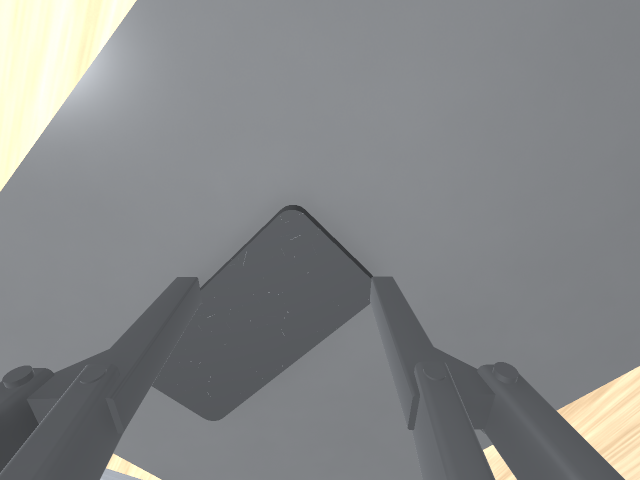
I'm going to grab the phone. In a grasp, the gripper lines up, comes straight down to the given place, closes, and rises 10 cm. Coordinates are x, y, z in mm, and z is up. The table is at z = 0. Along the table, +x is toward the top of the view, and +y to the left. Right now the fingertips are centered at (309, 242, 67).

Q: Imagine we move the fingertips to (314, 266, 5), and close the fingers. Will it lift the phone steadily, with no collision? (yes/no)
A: no
